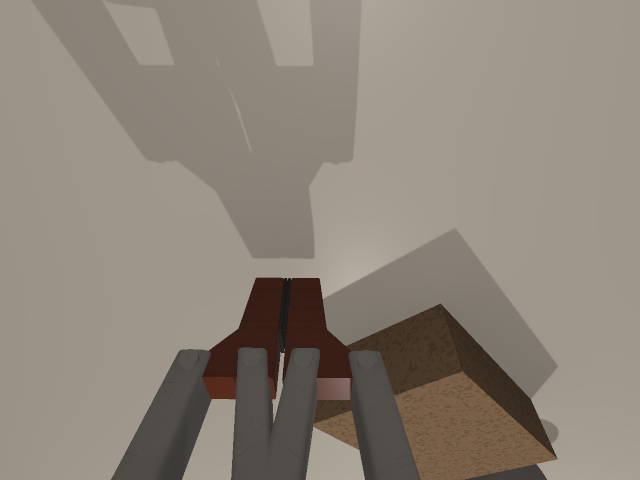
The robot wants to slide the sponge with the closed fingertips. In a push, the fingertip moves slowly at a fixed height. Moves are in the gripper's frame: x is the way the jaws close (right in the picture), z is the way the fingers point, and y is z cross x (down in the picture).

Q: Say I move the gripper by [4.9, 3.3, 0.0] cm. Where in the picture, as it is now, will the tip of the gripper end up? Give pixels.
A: [422, 350]

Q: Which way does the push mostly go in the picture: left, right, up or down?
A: right

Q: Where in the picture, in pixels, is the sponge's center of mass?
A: [435, 410]

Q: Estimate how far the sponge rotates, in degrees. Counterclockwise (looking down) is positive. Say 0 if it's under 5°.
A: -13

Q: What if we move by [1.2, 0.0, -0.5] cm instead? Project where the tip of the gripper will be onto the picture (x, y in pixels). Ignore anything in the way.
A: [325, 301]

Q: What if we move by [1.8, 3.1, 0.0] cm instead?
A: [340, 346]
